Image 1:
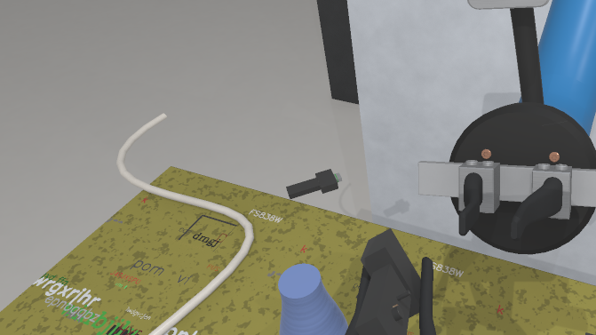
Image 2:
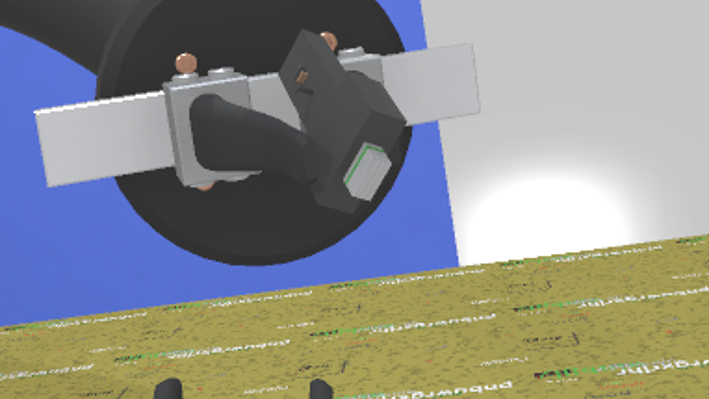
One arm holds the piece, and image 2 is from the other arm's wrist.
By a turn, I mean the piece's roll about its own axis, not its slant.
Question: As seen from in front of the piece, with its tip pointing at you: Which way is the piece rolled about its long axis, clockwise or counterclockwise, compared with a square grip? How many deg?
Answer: 29 degrees clockwise
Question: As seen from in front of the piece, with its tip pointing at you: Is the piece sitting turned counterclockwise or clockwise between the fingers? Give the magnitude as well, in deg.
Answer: 29 degrees clockwise
